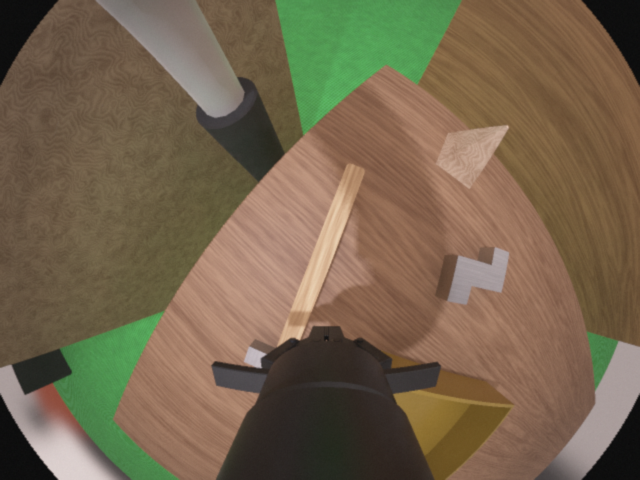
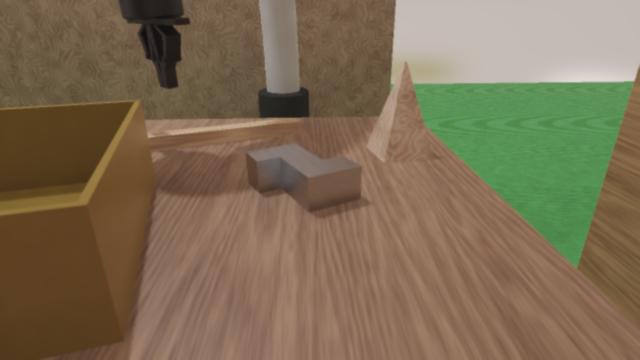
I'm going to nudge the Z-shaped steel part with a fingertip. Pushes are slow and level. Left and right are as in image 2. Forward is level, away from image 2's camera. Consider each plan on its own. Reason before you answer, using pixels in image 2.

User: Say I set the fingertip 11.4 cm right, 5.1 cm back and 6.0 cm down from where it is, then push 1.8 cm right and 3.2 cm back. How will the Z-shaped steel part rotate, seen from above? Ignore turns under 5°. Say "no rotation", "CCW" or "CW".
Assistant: Center of mass: (301, 174)
Path: (273, 154) to (288, 165)
The line of the push goes through the center of mass.
That leaves almost no lever to turn it.
Answer: no rotation

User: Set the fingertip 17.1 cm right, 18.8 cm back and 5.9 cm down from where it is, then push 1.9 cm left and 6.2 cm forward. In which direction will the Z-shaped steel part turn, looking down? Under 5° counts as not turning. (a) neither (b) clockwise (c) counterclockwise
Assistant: Center of mass: (301, 174)
Path: (332, 219) to (307, 183)
The line of the push goes through the center of mass.
That leaves almost no lever to turn it.
Answer: a

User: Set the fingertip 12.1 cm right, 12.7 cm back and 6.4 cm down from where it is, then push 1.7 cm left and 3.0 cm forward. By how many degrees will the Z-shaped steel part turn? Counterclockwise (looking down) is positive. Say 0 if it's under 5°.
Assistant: Center of mass: (301, 174)
Path: (271, 189) to (257, 176)
Looking along the push, its line passes 3.1 cm left of the center of mass.
Pushing on the left turns it clockwise.
Answer: -29

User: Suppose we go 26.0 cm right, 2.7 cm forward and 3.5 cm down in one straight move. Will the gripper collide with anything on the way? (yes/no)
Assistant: Path of the gripper's tip: (169, 86) to (403, 111)
Height above the table: 7.4 cm to 3.9 cm
After 22.9 cm, a finger hits the pyramid at (403, 63).
Answer: yes

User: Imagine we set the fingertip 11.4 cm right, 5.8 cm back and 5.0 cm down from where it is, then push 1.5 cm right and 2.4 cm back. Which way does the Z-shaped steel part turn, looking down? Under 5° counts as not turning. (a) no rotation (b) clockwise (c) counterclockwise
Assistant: Center of mass: (301, 174)
Path: (271, 147) to (284, 155)
The line of the push goes through the center of mass.
That leaves almost no lever to turn it.
Answer: a

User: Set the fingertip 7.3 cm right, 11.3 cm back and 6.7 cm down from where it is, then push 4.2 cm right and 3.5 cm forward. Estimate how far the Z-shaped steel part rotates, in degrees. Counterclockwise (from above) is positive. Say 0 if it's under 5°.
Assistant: Center of mass: (301, 174)
Path: (219, 186) to (271, 171)
Looking along the push, its line passes 4.1 cm left of the center of mass.
Pushing on the left turns it clockwise.
Answer: -27

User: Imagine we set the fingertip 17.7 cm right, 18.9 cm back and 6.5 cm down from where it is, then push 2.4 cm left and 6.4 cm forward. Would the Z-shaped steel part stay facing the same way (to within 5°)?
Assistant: Center of mass: (301, 174)
Path: (341, 228) to (309, 190)
The line of the push goes through the center of mass.
That leaves almost no lever to turn it.
Answer: Yes.

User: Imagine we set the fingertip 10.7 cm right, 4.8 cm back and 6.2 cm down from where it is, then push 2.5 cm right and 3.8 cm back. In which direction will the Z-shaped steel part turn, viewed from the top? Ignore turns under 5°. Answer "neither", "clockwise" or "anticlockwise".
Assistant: Center of mass: (301, 174)
Path: (266, 155) to (288, 169)
The line of the push goes through the center of mass.
That leaves almost no lever to turn it.
Answer: neither
